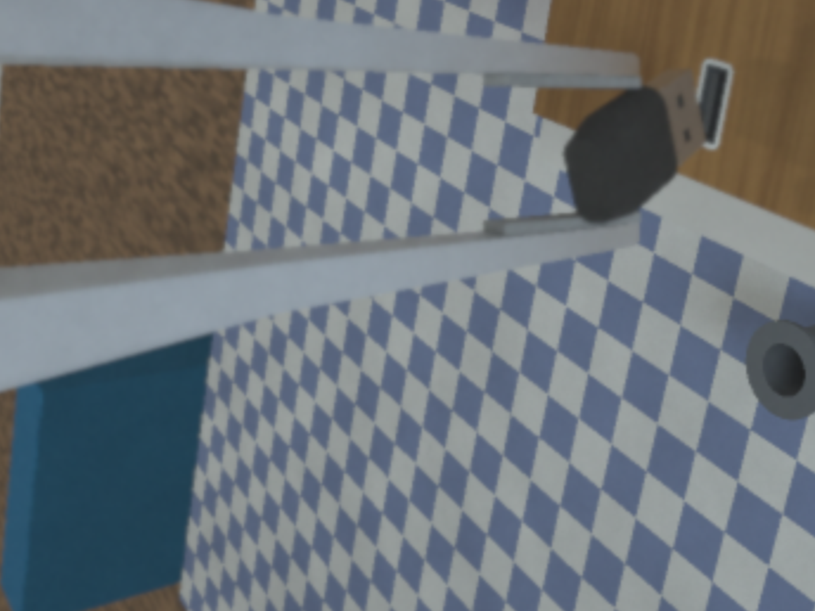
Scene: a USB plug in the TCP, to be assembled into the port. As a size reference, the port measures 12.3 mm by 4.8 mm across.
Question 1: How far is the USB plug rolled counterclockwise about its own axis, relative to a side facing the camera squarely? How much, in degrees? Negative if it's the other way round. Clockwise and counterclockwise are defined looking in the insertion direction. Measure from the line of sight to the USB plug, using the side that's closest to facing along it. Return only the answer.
-30.5
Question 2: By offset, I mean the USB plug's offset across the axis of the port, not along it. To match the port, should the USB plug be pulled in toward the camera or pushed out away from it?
Pushed out
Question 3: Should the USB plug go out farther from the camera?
Yes
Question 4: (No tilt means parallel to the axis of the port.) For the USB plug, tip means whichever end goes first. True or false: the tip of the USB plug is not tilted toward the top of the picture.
False
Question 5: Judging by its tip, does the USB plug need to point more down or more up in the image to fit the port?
down
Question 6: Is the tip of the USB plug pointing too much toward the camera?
No
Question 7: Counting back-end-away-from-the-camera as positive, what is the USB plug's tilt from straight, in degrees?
-16.9 degrees
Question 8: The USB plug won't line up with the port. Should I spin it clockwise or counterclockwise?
Spin it 14.6° clockwise.
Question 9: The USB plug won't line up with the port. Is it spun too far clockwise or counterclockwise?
It's spun 14.6° too far counterclockwise.
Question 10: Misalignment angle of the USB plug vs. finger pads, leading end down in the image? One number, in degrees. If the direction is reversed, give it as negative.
-18.7
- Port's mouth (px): (710, 104)
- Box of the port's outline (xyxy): [692, 62, 729, 145]
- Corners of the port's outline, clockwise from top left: (707, 62), (729, 69), (714, 145), (692, 137)
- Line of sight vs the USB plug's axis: 31.4°
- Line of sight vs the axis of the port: 41.3°
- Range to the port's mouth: 17.1 cm
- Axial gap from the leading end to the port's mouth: 9.1 mm
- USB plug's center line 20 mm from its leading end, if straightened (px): (587, 106)
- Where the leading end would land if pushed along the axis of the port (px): (725, 106)
